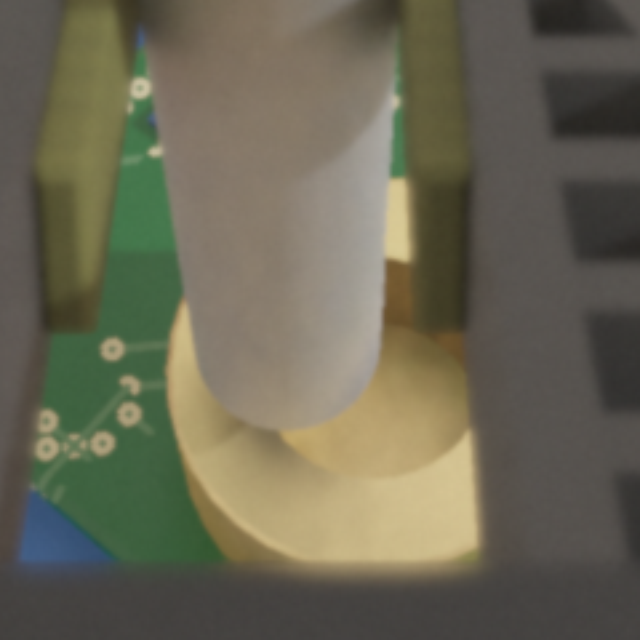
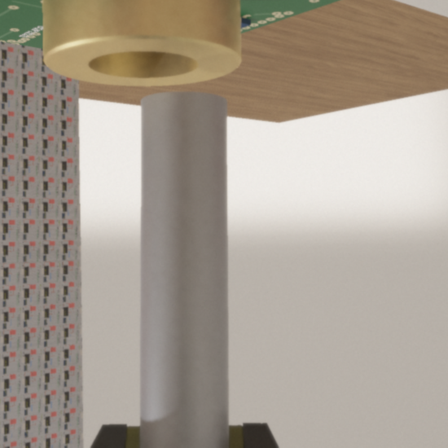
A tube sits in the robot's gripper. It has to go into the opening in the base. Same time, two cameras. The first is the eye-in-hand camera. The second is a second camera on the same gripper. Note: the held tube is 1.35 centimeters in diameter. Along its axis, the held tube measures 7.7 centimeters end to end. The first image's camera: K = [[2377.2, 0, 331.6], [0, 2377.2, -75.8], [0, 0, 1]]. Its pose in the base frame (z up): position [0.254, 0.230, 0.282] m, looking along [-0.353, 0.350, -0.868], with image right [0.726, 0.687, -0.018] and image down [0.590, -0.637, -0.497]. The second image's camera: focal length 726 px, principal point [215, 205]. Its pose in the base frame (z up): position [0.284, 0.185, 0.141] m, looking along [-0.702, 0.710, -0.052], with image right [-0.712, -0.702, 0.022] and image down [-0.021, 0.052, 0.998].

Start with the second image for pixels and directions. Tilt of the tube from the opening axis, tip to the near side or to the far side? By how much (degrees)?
1° to the far side
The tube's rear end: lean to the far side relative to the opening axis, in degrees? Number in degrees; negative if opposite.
-1
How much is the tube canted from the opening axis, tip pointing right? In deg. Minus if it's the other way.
1
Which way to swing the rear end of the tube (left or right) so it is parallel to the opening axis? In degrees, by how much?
1° right
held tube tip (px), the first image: [286, 339]
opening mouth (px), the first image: [373, 364]
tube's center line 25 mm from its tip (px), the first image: [280, 211]
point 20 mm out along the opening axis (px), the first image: [372, 264]
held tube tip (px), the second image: [184, 101]
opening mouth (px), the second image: [143, 65]
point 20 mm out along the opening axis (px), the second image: [146, 192]
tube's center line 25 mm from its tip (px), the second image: [184, 261]
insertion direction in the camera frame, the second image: [-0.02, -1.00, 0.05]
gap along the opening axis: 5.8 mm
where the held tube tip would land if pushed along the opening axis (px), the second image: [183, 64]
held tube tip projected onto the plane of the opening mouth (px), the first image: [289, 366]
